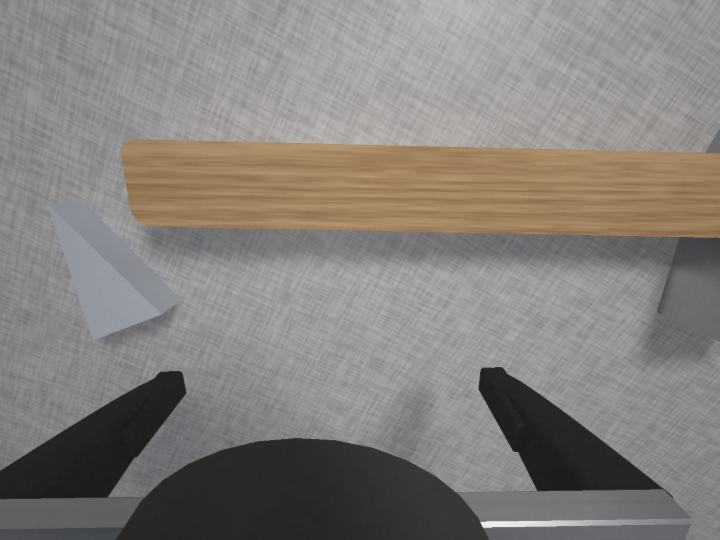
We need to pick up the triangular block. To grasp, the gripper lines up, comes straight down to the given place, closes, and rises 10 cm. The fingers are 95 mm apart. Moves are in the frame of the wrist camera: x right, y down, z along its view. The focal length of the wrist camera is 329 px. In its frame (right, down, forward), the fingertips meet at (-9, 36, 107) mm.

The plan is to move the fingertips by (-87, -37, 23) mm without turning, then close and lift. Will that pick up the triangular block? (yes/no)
yes
